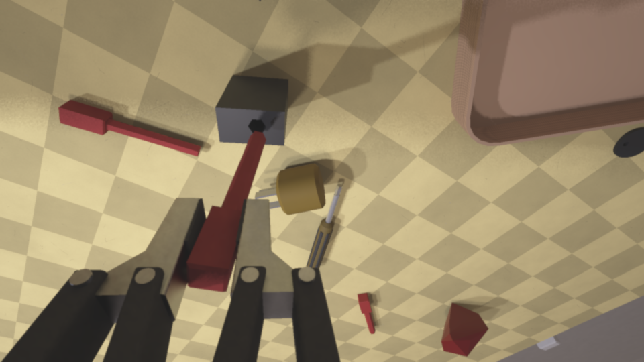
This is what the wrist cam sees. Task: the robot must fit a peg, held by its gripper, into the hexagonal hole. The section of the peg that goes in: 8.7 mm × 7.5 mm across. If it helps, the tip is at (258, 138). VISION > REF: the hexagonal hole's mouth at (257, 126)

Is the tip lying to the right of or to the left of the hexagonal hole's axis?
right
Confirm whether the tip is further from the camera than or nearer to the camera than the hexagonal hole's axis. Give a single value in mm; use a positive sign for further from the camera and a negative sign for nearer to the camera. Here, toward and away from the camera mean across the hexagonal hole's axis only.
1.4
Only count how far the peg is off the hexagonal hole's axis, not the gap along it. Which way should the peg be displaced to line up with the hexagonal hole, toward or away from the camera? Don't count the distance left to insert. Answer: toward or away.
toward
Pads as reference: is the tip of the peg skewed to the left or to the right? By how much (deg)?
right, 5°
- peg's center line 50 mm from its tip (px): (235, 200)
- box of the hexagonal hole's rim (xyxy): [248, 119, 265, 133]
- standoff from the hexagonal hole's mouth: 9.1 mm
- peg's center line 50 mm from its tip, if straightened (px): (243, 200)
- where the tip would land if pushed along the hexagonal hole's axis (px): (260, 129)
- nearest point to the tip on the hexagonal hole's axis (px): (254, 134)
